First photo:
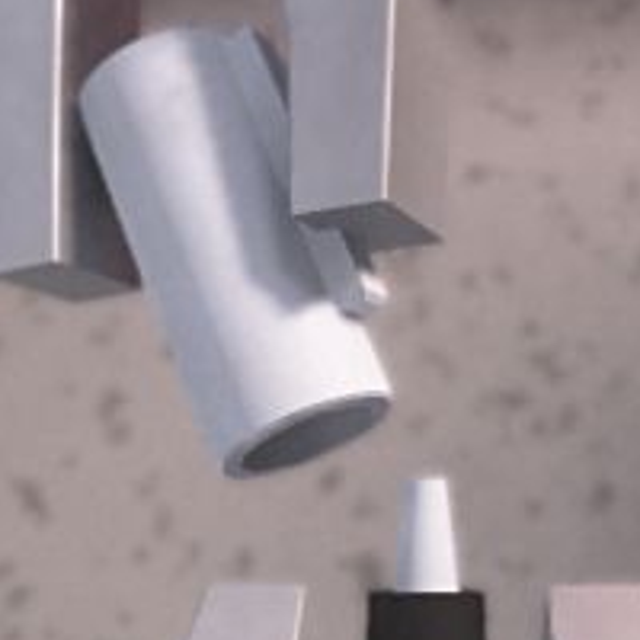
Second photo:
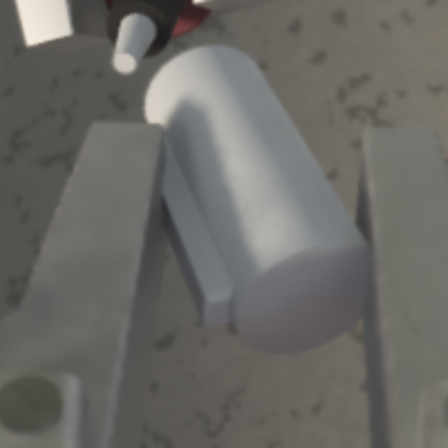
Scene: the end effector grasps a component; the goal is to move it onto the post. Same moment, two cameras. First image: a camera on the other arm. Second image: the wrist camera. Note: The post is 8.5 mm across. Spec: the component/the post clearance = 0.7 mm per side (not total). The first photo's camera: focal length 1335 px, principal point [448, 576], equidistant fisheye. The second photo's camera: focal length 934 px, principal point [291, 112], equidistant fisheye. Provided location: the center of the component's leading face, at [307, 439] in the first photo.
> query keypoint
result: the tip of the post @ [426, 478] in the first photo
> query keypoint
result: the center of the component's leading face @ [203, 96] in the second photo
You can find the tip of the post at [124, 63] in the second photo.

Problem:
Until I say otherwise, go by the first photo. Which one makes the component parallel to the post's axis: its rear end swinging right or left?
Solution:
Right
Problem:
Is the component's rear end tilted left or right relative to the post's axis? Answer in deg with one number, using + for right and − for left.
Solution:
-22
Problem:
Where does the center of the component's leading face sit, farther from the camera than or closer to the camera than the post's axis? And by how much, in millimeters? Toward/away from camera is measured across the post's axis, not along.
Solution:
Farther, 5.1 mm
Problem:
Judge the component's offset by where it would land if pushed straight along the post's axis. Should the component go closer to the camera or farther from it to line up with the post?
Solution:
Closer
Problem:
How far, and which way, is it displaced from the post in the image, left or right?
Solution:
7.9 mm left
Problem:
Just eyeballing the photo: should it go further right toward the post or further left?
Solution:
It should go further right.
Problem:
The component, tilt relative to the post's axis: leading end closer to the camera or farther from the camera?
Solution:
Closer
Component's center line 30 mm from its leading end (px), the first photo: [164, 88]
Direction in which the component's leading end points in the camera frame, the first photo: [0.39, 0.91, -0.13]
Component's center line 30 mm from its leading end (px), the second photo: [307, 295]
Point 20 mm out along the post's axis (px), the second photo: [78, 178]
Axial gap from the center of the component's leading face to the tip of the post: 2.9 mm
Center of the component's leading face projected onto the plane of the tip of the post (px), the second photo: [207, 81]
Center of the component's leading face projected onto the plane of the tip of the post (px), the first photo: [307, 481]
